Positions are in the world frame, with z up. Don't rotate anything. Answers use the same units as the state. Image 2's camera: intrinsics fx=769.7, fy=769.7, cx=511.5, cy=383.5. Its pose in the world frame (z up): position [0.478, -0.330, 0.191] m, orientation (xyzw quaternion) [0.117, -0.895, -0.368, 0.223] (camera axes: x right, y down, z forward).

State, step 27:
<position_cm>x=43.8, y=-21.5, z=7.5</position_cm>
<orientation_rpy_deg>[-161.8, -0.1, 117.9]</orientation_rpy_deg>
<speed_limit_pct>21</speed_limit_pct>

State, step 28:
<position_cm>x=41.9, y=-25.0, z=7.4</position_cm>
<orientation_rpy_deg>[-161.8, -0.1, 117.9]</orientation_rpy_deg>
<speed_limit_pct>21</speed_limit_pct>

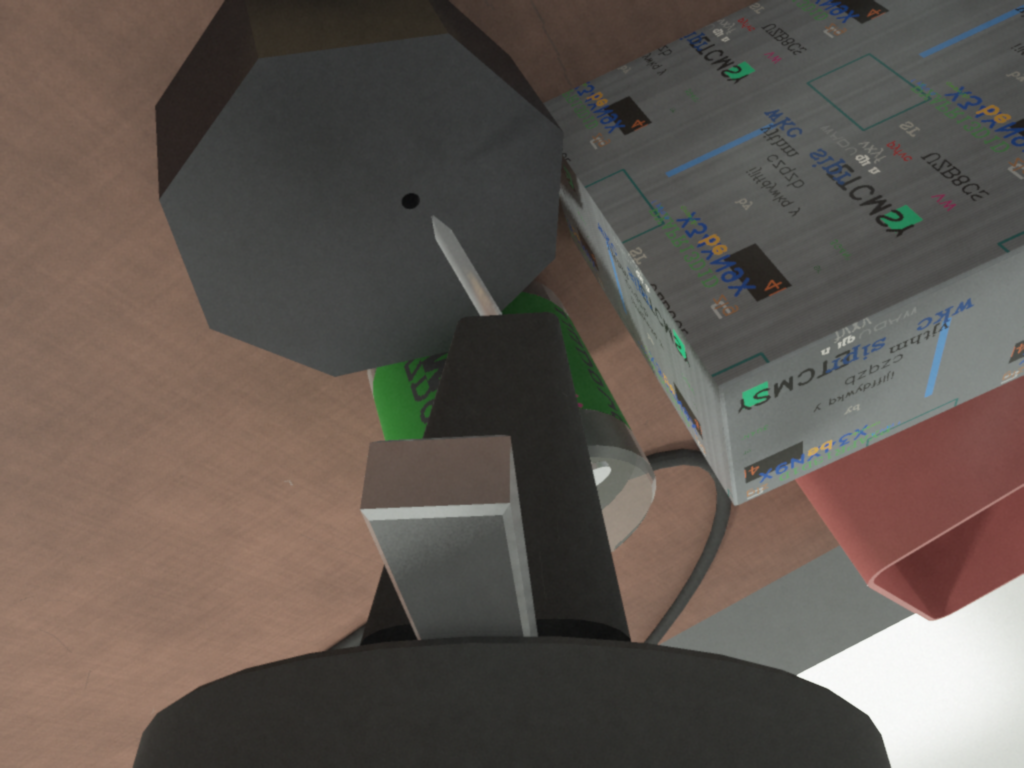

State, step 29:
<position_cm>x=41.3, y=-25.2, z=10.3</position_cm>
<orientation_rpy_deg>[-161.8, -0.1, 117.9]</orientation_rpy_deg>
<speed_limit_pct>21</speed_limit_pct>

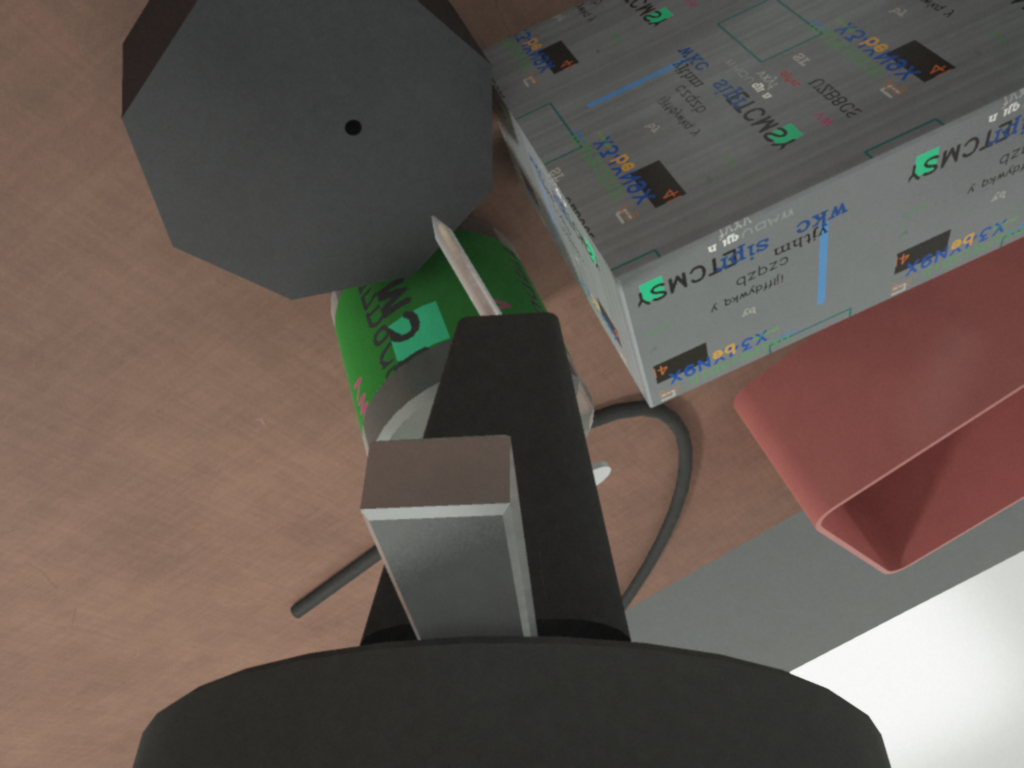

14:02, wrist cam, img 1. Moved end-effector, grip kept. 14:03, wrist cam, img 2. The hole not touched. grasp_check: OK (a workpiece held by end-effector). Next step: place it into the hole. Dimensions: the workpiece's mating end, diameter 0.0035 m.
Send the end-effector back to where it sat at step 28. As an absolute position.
x=41.9, y=-25.0, z=7.4

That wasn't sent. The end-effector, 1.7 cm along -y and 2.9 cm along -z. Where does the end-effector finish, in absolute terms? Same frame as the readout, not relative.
x=41.3, y=-26.9, z=7.4
